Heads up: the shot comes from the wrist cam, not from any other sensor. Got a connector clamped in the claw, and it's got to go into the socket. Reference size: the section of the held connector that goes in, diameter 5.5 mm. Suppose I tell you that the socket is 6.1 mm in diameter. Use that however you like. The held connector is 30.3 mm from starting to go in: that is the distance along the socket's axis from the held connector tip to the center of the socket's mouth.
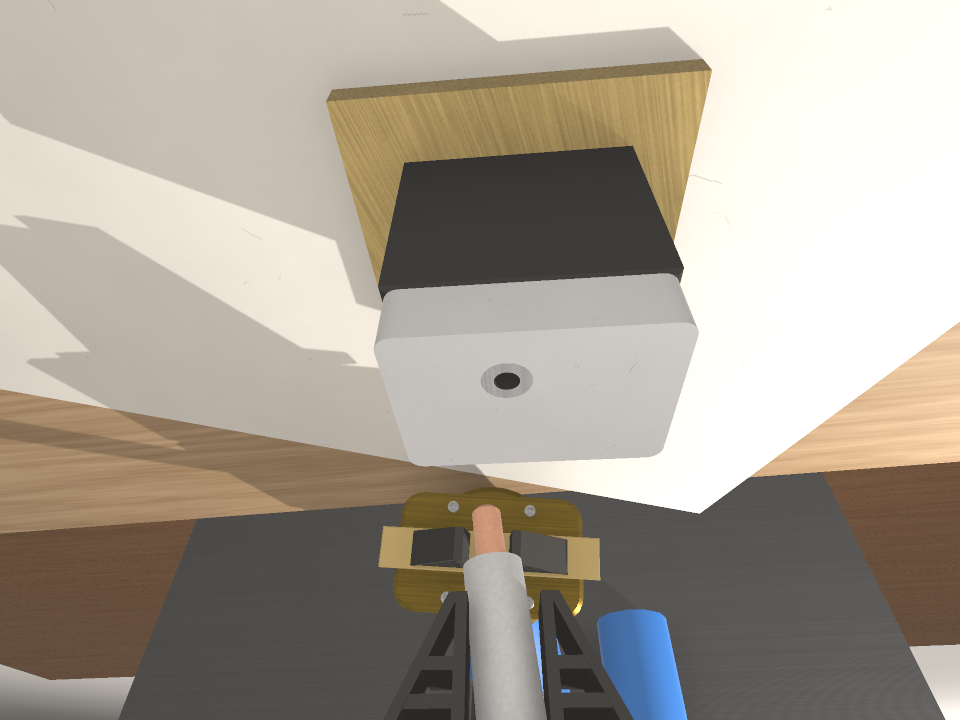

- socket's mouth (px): (506, 381)
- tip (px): (485, 509)
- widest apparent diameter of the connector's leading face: 20 px
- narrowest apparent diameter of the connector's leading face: 9 px
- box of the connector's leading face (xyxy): [475, 504, 495, 513]
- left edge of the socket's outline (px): (493, 381)
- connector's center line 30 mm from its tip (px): (506, 683)
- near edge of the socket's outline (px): (507, 372)
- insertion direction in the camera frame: [0.00, -0.74, 0.68]
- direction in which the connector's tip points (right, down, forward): [-0.11, -0.73, 0.67]
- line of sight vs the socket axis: 49°
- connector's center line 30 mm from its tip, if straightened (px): (486, 684)
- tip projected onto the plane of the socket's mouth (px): (485, 390)
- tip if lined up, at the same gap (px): (511, 501)

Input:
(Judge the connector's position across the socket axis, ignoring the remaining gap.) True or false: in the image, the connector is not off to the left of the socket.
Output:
False

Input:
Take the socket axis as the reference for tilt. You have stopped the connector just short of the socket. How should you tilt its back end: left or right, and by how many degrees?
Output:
Left, 6°

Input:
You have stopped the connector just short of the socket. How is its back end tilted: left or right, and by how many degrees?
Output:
Right, 6°

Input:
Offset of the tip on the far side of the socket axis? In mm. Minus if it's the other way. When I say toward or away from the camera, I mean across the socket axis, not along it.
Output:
3.1

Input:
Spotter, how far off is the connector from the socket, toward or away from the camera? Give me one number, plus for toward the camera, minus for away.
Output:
-3.1 mm
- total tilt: 6°
